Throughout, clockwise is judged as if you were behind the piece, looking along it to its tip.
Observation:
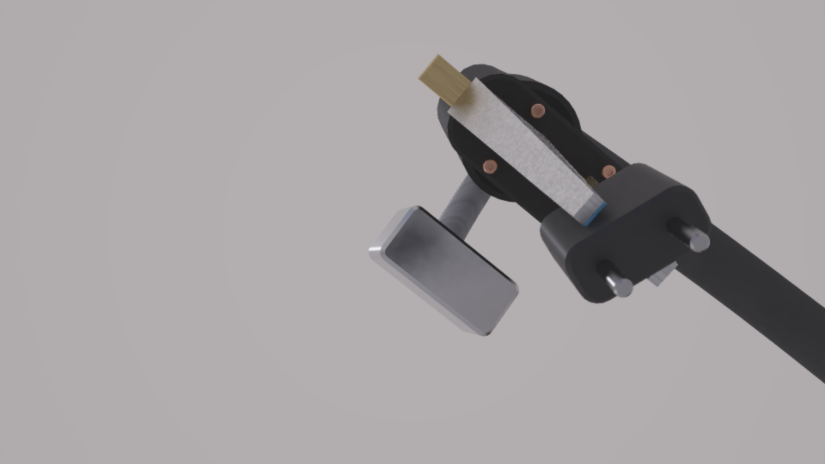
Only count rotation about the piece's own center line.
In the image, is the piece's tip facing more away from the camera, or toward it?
Toward

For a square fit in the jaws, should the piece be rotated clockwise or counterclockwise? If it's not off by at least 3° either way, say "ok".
Clockwise
